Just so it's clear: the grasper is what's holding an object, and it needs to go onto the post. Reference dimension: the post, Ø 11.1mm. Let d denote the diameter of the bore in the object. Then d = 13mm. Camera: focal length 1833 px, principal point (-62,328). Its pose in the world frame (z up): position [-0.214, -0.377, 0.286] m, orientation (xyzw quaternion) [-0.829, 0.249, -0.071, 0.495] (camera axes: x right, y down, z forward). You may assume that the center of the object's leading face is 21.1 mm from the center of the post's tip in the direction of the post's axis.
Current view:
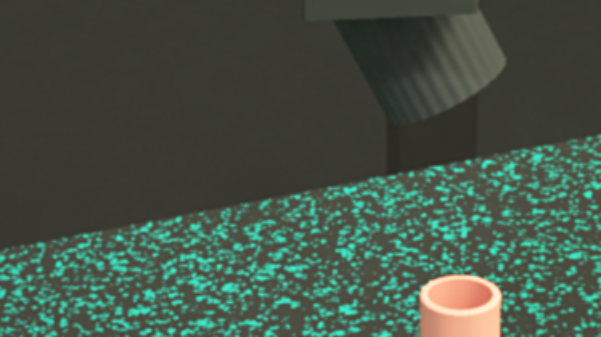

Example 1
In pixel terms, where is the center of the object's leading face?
(446,89)
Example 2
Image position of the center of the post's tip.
(460,294)
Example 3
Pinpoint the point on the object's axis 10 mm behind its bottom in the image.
(415,32)
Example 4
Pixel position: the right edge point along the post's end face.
(500,294)
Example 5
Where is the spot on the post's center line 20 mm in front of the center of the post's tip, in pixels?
(462,169)
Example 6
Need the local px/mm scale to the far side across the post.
3.5
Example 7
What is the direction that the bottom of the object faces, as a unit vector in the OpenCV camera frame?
[0.53, 0.81, 0.25]
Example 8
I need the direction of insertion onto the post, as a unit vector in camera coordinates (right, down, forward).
[0.13, 0.86, 0.50]
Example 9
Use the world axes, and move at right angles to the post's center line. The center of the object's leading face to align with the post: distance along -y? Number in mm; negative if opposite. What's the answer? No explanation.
+19.6
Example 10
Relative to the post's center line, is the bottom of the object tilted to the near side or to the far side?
Near side
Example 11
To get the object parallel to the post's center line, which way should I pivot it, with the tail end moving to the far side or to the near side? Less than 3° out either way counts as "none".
Near side
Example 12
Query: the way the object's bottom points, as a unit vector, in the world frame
[0.27, -0.38, -0.89]
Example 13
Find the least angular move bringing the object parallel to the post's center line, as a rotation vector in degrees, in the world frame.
[22, 16, 0]
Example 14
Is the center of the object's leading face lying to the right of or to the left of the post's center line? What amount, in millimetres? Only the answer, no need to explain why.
2.3 mm left
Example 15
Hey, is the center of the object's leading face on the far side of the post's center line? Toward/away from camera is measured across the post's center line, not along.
Yes
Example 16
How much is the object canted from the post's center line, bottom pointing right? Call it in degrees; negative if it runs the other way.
+27
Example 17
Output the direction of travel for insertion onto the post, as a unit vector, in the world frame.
[0.00, 0.00, -1.00]
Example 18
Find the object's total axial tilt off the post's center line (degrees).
28
